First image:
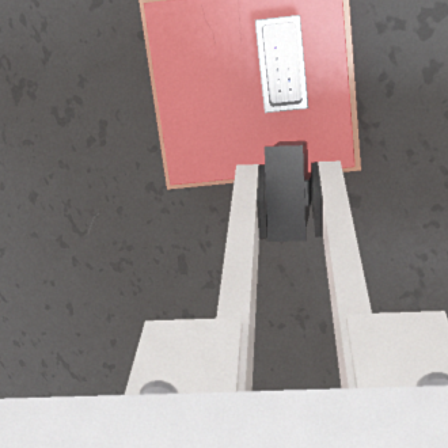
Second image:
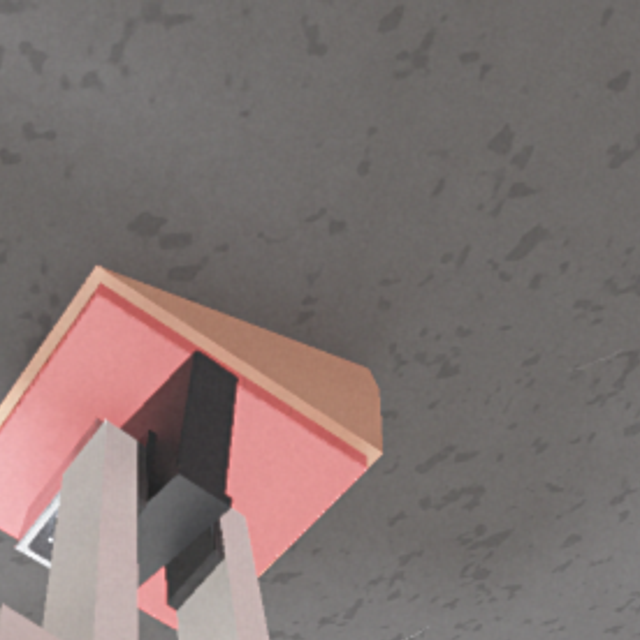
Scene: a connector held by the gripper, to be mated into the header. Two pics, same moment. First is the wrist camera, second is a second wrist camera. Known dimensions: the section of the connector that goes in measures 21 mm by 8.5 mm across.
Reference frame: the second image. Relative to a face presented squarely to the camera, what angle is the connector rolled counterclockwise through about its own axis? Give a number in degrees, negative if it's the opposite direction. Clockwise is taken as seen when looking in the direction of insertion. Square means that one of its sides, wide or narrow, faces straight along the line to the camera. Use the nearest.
-30

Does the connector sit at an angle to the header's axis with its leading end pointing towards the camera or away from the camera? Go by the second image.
towards

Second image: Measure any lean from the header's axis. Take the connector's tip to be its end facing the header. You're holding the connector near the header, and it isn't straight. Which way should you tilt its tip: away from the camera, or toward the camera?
away

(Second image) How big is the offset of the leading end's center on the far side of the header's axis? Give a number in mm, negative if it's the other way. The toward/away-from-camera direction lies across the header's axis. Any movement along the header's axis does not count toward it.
-28.8

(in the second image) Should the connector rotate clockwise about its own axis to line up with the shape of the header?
no

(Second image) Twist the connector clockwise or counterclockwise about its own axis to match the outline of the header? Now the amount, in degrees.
3° counterclockwise
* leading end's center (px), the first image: (293, 178)
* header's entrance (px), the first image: (282, 65)
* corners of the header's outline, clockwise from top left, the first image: (260, 25), (295, 21), (302, 103), (269, 107)
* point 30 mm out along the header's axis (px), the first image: (280, 70)
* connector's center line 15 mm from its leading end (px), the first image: (289, 186)
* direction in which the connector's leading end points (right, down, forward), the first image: [0.10, -0.18, 0.98]
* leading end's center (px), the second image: (177, 404)
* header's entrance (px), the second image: (77, 523)
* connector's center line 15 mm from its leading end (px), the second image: (166, 466)
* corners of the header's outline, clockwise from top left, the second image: (87, 469), (133, 496), (68, 573), (25, 548)
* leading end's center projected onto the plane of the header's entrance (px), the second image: (177, 400)
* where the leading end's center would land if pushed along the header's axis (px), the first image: (293, 178)
